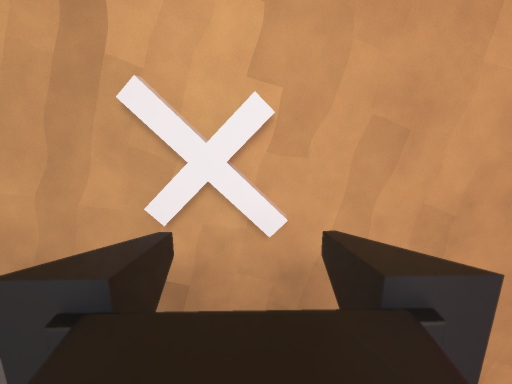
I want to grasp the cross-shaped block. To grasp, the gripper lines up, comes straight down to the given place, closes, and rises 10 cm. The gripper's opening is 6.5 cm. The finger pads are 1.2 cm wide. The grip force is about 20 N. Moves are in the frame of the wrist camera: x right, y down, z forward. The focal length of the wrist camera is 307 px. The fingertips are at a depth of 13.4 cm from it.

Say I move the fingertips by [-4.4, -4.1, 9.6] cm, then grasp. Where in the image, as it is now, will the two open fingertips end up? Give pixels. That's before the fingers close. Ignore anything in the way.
[148, 166] and [235, 166]

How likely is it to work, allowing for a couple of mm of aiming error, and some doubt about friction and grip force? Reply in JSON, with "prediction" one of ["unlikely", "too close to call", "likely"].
{"prediction": "unlikely"}

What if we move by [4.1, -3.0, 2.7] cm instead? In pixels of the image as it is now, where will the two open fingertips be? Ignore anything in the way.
[264, 177] and [388, 177]

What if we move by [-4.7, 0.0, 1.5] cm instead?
[83, 238] and [218, 237]

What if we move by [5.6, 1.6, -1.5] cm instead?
[307, 292] and [473, 289]

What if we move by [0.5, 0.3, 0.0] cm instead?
[183, 250] and [332, 248]

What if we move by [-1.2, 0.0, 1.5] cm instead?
[155, 238] and [289, 237]

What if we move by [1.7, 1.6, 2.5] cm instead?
[219, 265] and [344, 264]

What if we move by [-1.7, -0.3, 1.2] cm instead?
[145, 233] and [281, 232]

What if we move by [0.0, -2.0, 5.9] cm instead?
[198, 195] and [301, 194]
